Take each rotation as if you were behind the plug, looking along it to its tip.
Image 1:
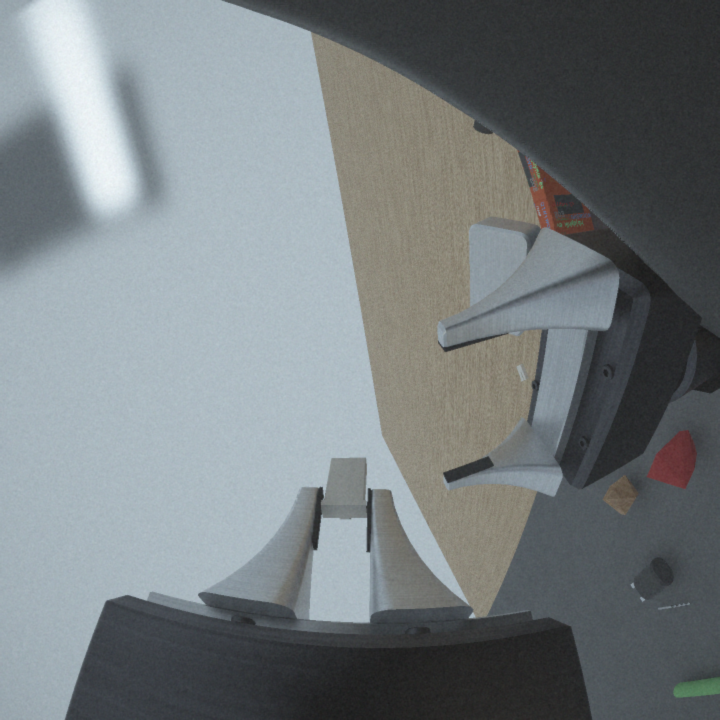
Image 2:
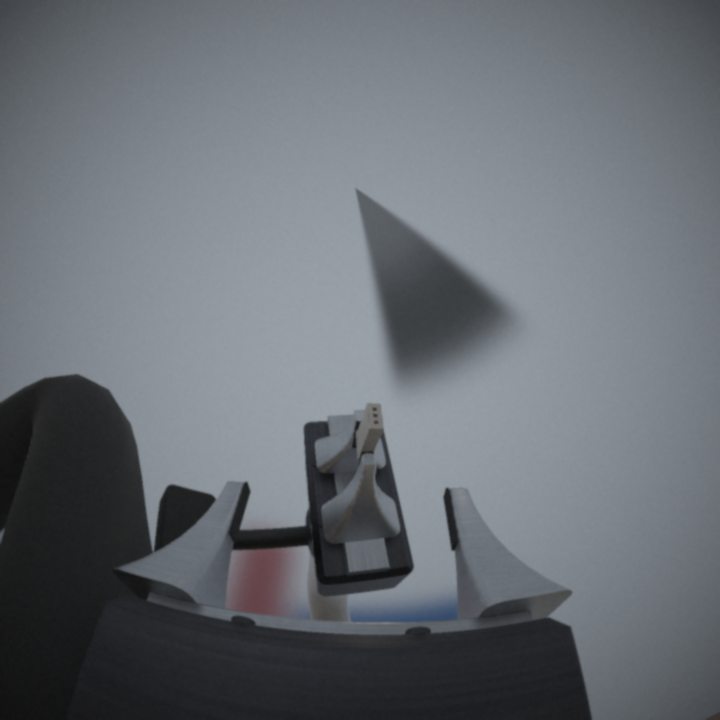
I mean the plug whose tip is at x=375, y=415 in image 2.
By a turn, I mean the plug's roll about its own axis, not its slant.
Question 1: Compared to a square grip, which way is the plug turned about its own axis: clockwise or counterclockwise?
counterclockwise
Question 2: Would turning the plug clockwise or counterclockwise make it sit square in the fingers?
clockwise
